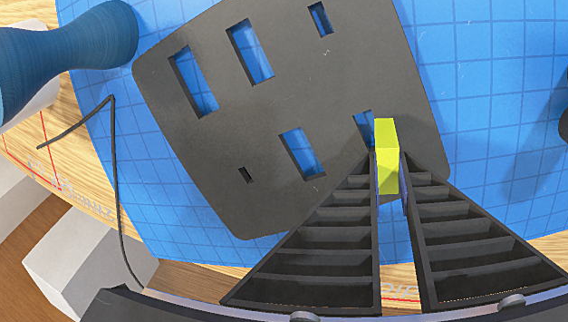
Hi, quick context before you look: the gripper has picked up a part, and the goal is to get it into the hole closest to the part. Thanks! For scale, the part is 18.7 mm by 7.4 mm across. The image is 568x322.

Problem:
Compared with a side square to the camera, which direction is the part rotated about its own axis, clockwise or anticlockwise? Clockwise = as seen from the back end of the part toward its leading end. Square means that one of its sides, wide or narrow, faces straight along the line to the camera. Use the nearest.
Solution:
clockwise

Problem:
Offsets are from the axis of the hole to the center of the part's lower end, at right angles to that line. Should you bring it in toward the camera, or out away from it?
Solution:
Out away from it

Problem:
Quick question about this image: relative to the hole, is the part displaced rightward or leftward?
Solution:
It's displaced rightward.

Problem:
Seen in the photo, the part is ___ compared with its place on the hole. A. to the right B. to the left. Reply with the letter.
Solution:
A

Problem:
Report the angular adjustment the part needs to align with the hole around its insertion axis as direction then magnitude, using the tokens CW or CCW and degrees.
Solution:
CCW 20

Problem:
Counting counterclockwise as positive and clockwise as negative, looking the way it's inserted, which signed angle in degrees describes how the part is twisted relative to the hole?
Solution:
-20°
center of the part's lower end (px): (383, 139)
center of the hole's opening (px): (369, 131)
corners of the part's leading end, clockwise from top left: (374, 118), (392, 117), (392, 158), (375, 159)
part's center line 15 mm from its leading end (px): (386, 157)
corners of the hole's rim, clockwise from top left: (352, 115), (370, 109), (386, 146), (368, 153)
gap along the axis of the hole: 12.1 mm
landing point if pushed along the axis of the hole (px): (382, 126)
